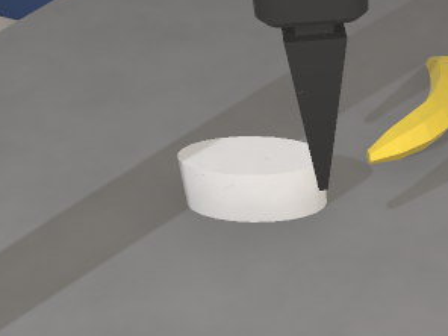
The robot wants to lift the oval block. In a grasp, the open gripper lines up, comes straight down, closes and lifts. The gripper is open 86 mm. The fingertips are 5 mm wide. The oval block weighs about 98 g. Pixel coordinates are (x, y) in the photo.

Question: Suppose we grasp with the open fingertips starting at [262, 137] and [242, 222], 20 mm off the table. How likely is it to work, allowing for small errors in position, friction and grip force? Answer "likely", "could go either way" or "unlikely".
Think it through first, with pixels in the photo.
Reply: Way in: clear.
The fingers overlap it by 19 mm from their tips.
Width at the pads: 38 mm
Once gripped, the pads press on it head-on.
Weight: about 98 g
Center of mass: [253, 178], 1 mm horizontally from the middle of where it's gripped
The pads can hold that.
Answer: likely
